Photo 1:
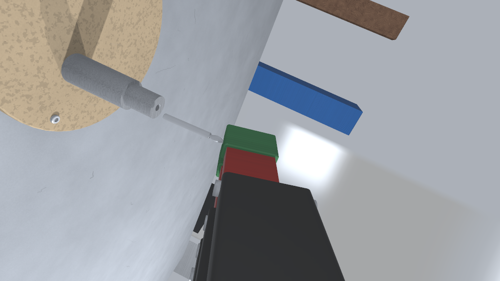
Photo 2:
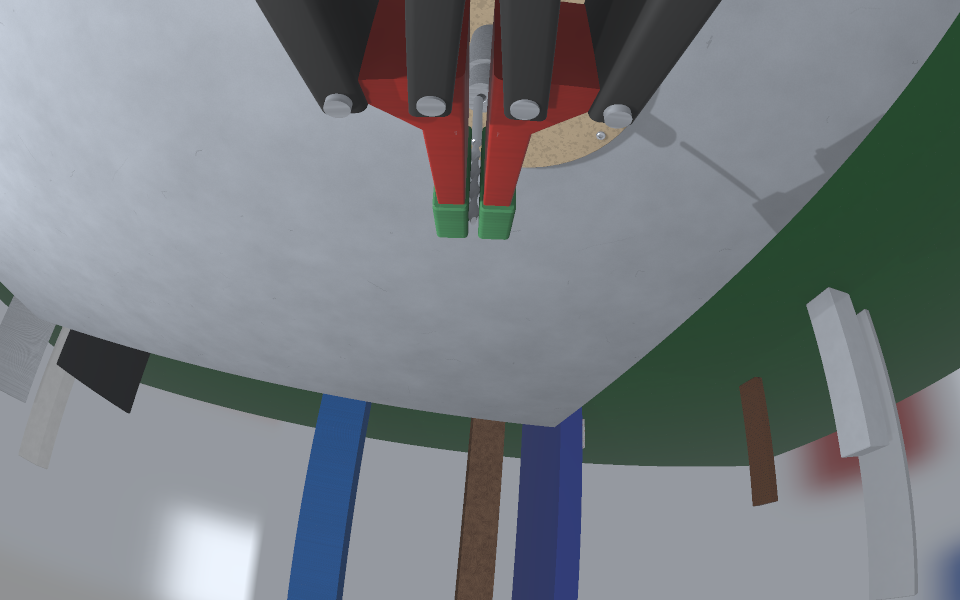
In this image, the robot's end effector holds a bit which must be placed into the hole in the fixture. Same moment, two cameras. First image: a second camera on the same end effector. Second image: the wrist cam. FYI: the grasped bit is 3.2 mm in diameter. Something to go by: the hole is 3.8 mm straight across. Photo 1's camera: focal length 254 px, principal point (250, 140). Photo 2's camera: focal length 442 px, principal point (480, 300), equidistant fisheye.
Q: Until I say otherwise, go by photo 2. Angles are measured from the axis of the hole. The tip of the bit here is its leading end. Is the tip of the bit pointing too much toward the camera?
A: No

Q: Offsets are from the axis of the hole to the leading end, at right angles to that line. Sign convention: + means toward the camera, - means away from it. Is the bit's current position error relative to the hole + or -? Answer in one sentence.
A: The error is +.

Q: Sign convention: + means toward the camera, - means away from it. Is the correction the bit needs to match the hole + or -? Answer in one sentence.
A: The correction is -.

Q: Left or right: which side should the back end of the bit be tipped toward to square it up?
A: Left

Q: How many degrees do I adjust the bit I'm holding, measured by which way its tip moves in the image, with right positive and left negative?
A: 3°

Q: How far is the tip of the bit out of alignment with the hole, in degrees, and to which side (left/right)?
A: 3 degrees, left

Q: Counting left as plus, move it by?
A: -1.0 mm

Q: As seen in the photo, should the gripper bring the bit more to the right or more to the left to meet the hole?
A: It should bring it more to the right.

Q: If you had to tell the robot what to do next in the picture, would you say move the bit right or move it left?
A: I'd say move it right.
